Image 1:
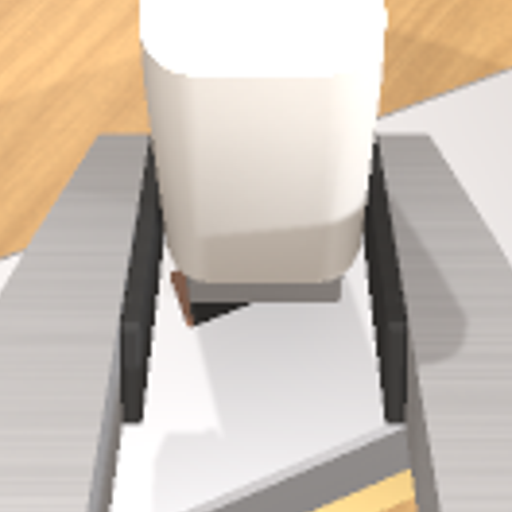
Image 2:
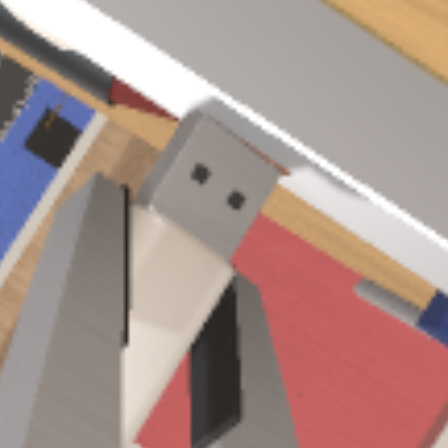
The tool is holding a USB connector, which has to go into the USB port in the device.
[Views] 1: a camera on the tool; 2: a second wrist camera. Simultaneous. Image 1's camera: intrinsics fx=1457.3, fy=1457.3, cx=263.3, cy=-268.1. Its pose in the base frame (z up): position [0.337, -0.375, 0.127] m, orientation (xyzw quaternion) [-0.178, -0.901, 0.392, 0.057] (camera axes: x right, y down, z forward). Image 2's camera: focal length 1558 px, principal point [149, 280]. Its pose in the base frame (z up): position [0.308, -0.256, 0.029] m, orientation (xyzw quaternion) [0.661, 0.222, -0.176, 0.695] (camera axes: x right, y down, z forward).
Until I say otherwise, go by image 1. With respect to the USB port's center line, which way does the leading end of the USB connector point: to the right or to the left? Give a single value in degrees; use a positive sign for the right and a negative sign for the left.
0

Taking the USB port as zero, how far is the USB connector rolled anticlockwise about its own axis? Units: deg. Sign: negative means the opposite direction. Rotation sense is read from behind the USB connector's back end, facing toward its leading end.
-22

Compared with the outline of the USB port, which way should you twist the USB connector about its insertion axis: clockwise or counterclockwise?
Twist it counterclockwise.

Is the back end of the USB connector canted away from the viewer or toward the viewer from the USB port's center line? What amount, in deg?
toward, 1 degree

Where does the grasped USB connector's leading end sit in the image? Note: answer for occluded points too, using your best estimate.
[264, 275]

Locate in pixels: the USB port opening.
[250, 272]

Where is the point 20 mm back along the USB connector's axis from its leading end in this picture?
[263, 172]

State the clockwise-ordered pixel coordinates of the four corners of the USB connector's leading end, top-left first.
[190, 247], [338, 247], [340, 303], [188, 304]

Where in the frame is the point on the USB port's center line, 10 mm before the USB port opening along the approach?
[249, 221]

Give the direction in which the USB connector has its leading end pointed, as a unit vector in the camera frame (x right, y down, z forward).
[0.00, 0.64, 0.77]

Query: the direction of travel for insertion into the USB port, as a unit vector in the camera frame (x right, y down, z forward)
[0.00, 0.66, 0.75]

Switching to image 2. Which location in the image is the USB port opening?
[243, 144]

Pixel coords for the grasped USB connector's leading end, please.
[236, 141]

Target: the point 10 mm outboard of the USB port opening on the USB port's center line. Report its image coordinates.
[195, 221]

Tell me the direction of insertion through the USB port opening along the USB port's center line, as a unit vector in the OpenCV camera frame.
[0.53, -0.84, 0.07]

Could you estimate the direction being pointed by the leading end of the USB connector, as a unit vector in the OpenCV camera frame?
[0.52, -0.85, 0.09]

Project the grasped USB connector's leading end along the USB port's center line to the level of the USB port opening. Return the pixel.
[237, 139]

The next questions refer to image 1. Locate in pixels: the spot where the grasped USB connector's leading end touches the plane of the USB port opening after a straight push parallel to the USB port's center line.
[264, 276]
